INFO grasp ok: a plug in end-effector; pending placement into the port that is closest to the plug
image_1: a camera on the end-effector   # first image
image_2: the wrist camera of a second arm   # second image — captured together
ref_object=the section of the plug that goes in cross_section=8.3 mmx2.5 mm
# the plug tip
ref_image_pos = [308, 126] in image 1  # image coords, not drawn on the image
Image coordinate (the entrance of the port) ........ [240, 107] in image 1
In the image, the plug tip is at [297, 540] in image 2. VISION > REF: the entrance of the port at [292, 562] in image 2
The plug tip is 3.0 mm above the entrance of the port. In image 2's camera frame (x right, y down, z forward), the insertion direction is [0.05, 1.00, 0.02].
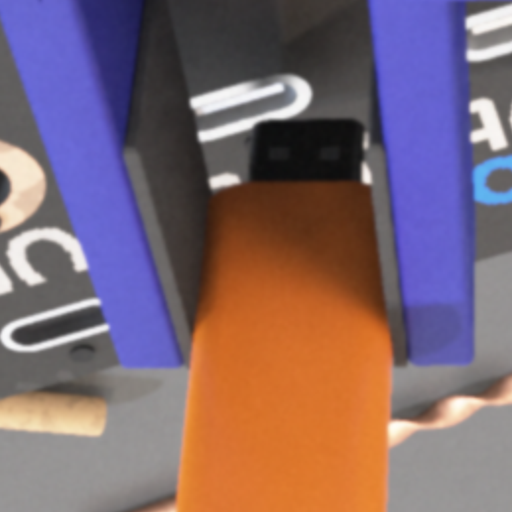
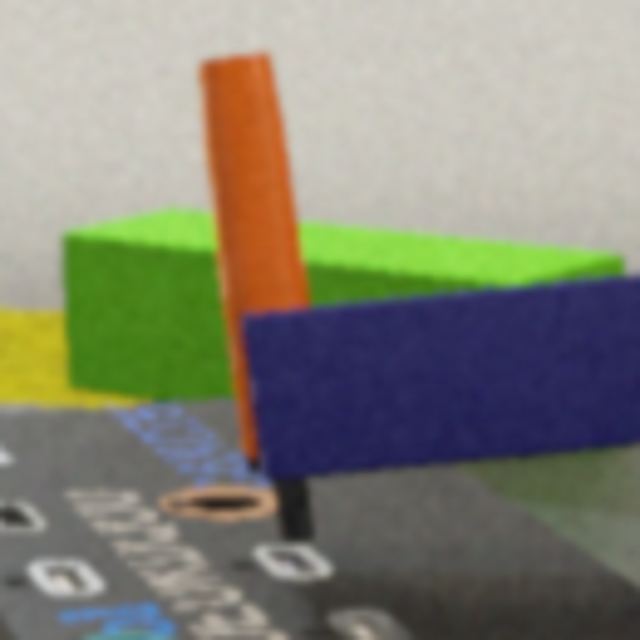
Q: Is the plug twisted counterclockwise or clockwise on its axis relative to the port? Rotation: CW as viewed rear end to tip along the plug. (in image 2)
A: clockwise
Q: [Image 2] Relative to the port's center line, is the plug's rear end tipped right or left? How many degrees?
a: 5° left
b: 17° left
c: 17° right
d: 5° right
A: a
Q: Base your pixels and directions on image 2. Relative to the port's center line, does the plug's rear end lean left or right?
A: left
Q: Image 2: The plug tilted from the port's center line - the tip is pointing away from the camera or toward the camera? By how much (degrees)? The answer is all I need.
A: toward, 11°
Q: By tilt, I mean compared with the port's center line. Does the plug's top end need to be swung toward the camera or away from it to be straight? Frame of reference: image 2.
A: The top end needs to be swung toward the camera.
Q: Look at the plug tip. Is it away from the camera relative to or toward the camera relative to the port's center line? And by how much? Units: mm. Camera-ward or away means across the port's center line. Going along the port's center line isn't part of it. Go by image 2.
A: toward, 4.7 mm
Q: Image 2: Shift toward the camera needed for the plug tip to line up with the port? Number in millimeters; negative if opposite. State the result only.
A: -4.7
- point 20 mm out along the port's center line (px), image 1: [272, 327]
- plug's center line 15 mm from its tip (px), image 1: [296, 303]
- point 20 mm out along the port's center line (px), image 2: [281, 323]
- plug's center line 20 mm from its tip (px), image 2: [265, 295]
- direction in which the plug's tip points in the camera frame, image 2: [0.10, 0.98, -0.18]
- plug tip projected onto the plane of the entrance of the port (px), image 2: [299, 576]
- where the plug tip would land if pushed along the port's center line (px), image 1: [303, 96]
